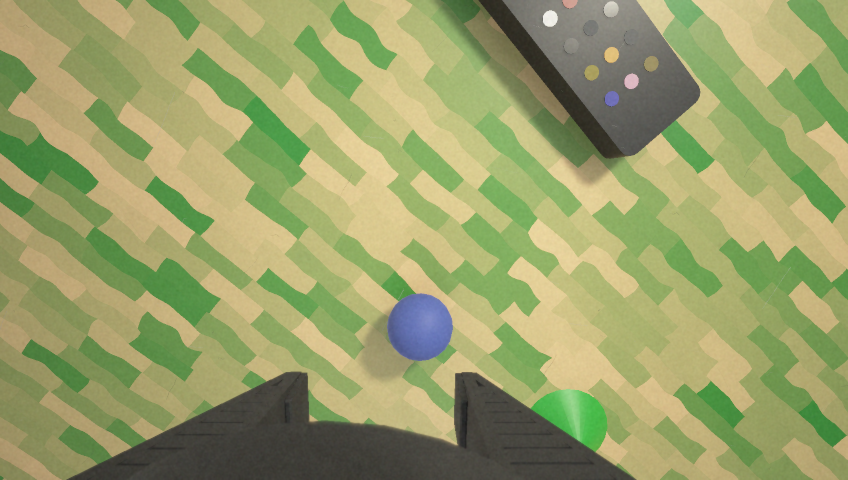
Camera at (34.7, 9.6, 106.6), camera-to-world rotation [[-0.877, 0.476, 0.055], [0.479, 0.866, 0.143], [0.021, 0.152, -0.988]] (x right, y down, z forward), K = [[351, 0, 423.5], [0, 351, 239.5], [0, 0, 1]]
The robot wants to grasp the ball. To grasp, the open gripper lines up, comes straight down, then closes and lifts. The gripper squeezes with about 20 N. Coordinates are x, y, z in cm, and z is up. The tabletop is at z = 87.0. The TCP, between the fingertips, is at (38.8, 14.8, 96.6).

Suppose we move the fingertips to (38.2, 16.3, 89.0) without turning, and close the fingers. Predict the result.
It's held firmly, and lifts cleanly.

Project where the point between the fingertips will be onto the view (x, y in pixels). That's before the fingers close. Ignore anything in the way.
(418, 329)

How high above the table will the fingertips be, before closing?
2.0 cm

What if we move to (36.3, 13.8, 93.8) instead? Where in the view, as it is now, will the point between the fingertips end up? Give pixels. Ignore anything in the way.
(431, 303)

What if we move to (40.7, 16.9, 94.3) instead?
(371, 428)
